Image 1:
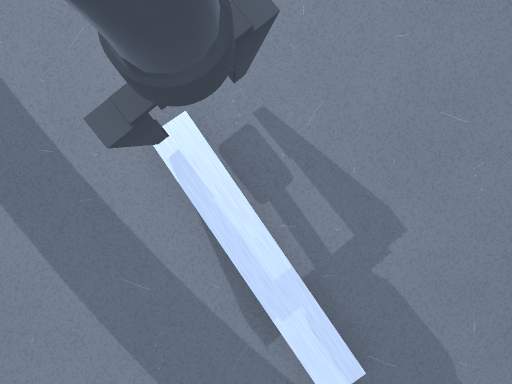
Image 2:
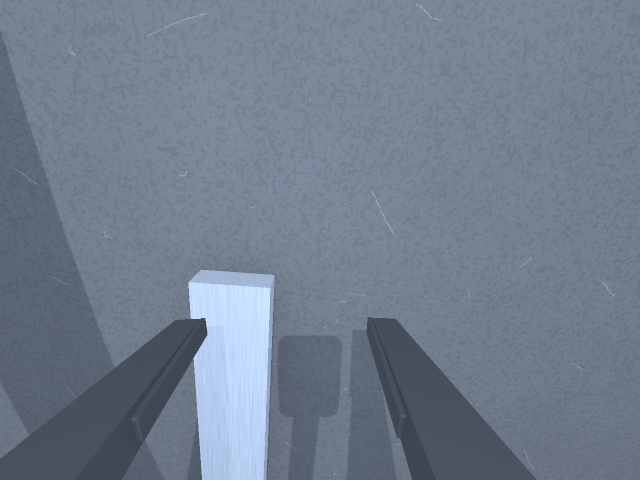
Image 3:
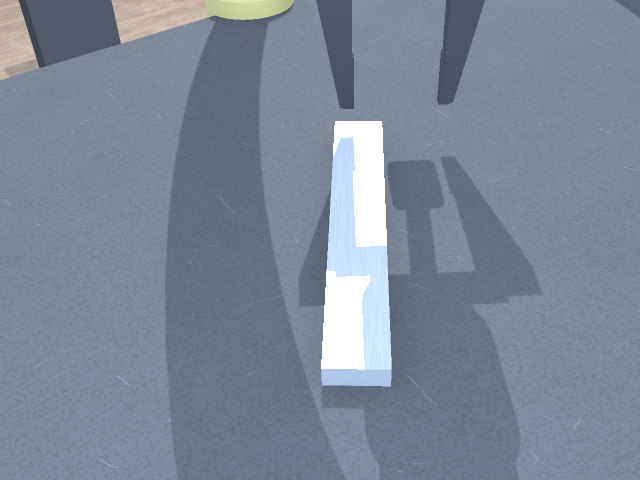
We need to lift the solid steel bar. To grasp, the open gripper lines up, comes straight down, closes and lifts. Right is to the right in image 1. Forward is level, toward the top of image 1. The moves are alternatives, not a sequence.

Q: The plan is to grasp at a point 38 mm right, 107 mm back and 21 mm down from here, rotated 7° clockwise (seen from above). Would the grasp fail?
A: No.

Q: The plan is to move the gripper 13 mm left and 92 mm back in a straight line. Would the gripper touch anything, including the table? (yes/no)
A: no

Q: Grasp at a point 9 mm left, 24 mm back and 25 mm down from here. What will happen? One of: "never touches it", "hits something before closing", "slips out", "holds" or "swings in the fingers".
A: swings in the fingers

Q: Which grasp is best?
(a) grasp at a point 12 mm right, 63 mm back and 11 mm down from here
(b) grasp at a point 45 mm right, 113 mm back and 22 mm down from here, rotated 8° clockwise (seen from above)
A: (b)

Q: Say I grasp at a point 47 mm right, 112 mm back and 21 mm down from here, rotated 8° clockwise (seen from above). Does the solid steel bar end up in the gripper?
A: Yes

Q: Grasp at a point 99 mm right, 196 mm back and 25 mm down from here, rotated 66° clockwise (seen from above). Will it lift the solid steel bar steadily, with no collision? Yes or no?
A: No
